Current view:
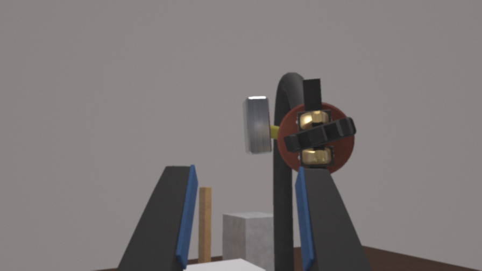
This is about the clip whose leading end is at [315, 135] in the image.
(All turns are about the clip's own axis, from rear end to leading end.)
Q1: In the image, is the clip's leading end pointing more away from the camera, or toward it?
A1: toward

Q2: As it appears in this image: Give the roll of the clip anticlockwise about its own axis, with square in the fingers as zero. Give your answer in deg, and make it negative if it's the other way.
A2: 14

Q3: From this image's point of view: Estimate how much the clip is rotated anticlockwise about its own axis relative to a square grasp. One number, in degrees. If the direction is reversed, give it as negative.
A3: 14

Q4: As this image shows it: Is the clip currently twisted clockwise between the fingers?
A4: no
